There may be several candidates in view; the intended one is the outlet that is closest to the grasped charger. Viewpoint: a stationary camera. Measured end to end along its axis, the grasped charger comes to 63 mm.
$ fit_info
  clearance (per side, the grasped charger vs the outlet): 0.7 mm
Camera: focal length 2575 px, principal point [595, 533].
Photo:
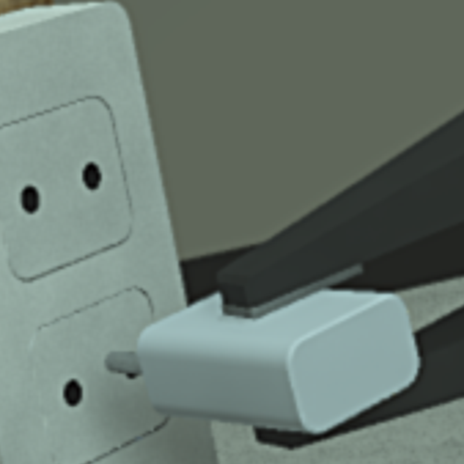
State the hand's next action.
Tilt the grasped charger's rear end 3 deg toward the top of the picture and 10 deg away from the viewer, pivoting on its tip. Turn it 4 deg clockwise, as seen from its rear end. Move the grasped charger 7.3 mm toward the bottom of the picture and 0.9 mm toward the viewer. Then slide it straight in.
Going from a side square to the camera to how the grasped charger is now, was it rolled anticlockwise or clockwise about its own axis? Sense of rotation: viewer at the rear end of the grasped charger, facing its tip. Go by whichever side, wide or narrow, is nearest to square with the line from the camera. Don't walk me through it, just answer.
anticlockwise
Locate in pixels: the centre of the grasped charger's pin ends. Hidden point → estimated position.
[146, 344]
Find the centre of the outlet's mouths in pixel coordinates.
[102, 379]
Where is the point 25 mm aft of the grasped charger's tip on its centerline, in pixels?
[225, 351]
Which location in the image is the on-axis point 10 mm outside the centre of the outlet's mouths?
[139, 379]
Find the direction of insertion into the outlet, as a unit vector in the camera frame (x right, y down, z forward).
[-0.86, -0.05, 0.51]
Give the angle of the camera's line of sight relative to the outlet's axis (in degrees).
48 deg
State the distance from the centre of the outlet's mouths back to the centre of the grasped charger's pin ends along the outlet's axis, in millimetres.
11.1 mm
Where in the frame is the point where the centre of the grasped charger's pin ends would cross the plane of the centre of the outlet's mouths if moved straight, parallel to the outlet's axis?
[106, 344]
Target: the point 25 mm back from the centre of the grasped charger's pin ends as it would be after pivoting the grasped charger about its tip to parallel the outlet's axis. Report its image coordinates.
[241, 345]
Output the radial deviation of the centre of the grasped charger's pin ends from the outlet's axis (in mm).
7.4 mm
